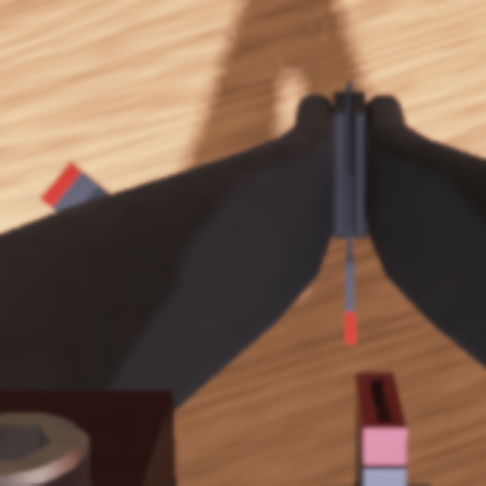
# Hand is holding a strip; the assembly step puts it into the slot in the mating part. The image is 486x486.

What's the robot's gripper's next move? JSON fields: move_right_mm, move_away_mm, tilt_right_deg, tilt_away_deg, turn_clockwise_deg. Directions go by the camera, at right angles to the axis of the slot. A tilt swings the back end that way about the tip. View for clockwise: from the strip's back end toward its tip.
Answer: {"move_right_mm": 3.9, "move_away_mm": 3.0, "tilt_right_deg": 0, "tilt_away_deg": -13, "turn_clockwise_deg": -3}
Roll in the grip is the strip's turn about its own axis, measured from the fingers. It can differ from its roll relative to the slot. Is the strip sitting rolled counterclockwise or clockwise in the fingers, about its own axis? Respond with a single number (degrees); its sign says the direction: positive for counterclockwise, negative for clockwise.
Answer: 0
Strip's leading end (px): (349, 336)
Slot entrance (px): (379, 398)
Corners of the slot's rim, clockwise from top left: (369, 378), (381, 377), (390, 421), (377, 421)
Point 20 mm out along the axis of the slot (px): (381, 252)
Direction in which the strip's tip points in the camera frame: [0.00, 1.00, 0.02]
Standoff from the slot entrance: 10 mm
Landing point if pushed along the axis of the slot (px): (349, 408)
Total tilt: 13°
